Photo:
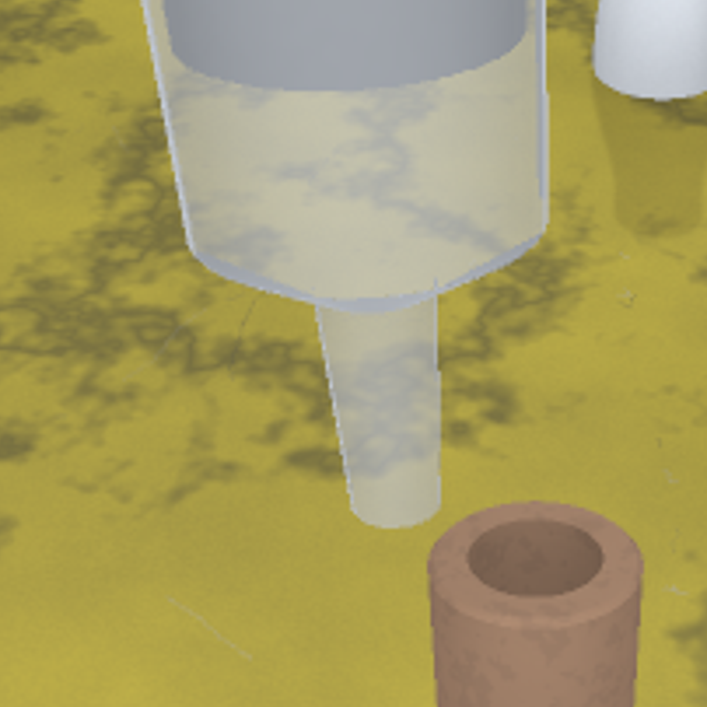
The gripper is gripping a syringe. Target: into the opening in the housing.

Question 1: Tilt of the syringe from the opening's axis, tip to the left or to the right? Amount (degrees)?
1° right
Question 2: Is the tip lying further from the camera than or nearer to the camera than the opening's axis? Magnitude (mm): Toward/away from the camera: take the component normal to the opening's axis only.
2.1 mm nearer
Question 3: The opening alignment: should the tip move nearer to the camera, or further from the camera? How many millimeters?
2.1 mm further
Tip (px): (396, 503)
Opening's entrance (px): (535, 557)
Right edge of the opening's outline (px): (603, 554)
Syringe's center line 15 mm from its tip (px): (367, 209)
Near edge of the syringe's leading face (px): (395, 528)
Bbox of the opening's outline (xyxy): [467, 519, 603, 597]
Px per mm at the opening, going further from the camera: 10.2
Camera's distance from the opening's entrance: 8.3 cm
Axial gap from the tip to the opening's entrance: 5.0 mm
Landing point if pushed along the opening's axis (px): (402, 583)
